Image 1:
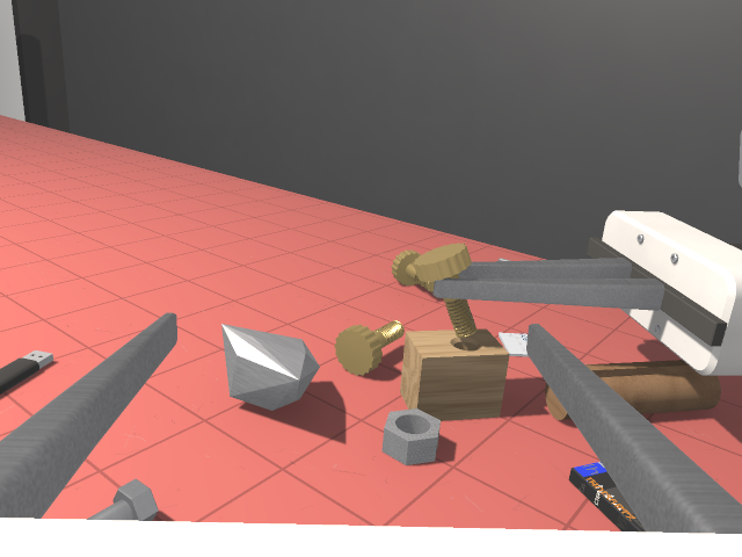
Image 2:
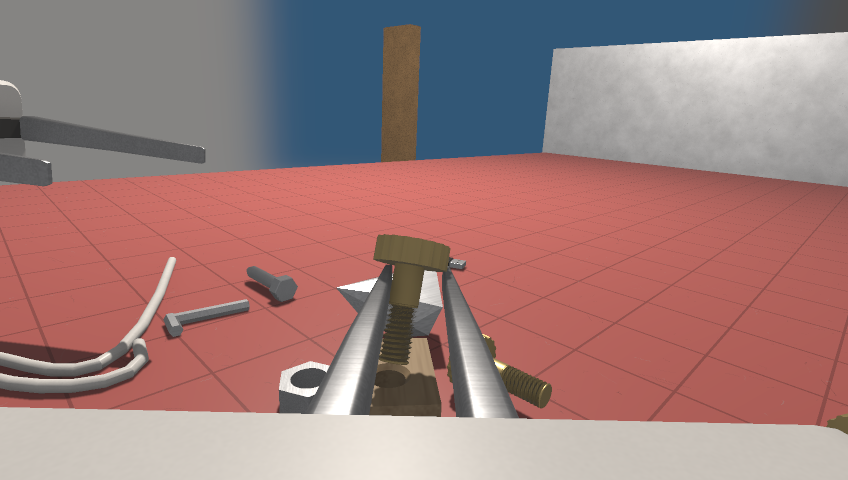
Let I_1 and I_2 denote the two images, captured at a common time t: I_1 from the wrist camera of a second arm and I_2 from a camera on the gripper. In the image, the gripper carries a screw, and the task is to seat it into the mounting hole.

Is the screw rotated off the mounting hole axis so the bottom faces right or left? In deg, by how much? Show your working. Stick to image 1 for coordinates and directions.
Bottom at [466, 332]
30 mm back along its center line: [449, 281]
If it were straight, that would be at [473, 280]
The difference has a component of 24.2 px left
At about 1.95 px/mm, that's 24.2 / 1.95 = 12.4 mm
Its upper end leans asin(12.4 / 30) = 24° that way, so its bottom points right
Final answer: right, 24°
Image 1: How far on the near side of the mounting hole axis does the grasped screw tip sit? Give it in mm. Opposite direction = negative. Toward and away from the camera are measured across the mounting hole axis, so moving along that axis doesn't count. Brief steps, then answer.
Image 1: bottom at [466, 332], mounting hole at [466, 343]
Image 2: bottom at [393, 361], mounting hole at [388, 374]
Let g be the gap along the axis, d the offset away from image 1's camera, and s the offset to the right in image 1
s ≈ -0.5 mm
In image 1 it looks 5.8 mm out along the axis: 0.91 g + 0.42 d = 5.8
In image 2 it looks 1.6 mm across the axis (right is positive): 0.93 d - 0.36 s = 1.6
Solving: g = 5.7 mm, d = 1.5 mm
Final answer: -1.5
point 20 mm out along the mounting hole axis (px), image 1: [470, 309]
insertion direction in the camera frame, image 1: [-0.07, 0.94, 0.34]
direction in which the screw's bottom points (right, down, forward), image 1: [0.34, 0.91, 0.25]
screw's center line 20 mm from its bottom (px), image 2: [402, 308]
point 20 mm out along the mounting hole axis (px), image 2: [390, 326]
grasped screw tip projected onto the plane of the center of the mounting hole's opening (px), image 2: [393, 375]
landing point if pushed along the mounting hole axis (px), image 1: [465, 342]
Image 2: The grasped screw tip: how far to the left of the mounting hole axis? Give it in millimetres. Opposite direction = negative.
-1.6
